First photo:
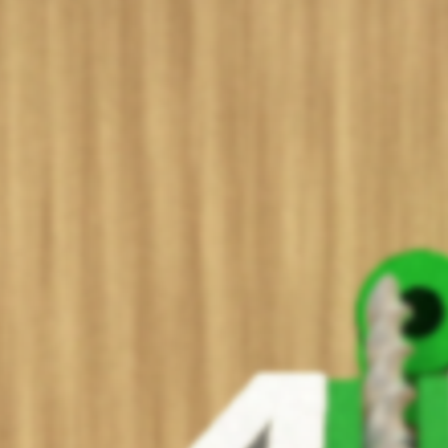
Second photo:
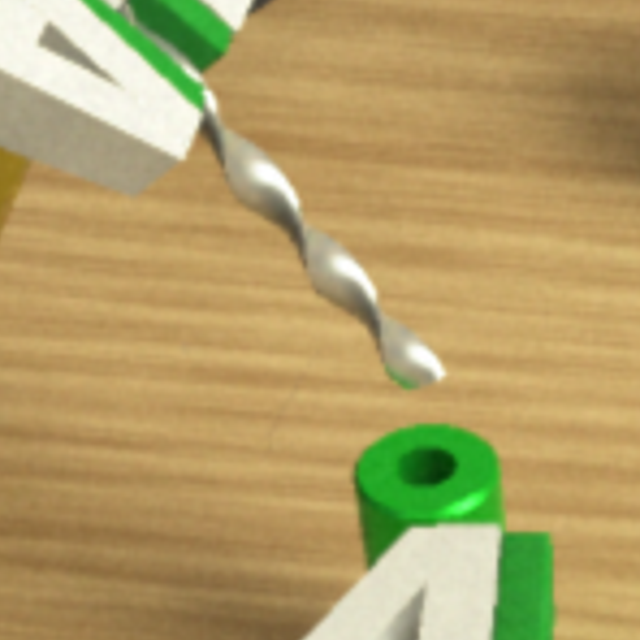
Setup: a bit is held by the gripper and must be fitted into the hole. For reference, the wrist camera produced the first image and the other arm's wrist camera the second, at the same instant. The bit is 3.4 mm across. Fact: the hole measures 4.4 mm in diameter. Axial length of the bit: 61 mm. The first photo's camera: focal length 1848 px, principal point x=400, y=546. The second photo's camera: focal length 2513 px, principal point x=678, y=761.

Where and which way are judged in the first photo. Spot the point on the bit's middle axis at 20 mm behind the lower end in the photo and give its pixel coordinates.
x=389, y=387
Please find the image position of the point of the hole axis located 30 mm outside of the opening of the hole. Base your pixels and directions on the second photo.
x=379, y=93
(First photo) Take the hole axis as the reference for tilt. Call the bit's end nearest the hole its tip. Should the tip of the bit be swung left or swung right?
It should be swung right.
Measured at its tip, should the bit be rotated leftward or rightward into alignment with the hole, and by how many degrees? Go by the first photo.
Rightward, 6°
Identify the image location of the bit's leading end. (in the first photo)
x=389, y=296
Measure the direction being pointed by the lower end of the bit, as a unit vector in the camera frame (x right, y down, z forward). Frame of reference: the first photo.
[-0.01, -0.43, 0.90]
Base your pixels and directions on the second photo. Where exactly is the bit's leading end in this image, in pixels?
x=423, y=379
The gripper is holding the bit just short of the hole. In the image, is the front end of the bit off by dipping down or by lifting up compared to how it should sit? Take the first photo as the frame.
up
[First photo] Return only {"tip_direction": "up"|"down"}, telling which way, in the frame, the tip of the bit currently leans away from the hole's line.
{"tip_direction": "up"}
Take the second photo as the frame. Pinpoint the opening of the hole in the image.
x=426, y=466
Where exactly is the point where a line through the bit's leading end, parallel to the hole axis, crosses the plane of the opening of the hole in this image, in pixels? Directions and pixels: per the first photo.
x=398, y=311
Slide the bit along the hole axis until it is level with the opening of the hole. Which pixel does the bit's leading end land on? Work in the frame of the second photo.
x=432, y=452
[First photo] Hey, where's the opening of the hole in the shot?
x=418, y=312
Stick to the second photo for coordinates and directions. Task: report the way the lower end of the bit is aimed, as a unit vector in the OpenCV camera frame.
[0.51, 0.58, 0.64]
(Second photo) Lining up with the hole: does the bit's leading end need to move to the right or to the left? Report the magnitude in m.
0.001 m left
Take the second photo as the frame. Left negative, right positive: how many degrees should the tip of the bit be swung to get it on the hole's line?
-29°
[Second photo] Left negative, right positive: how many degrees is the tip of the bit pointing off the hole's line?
29°
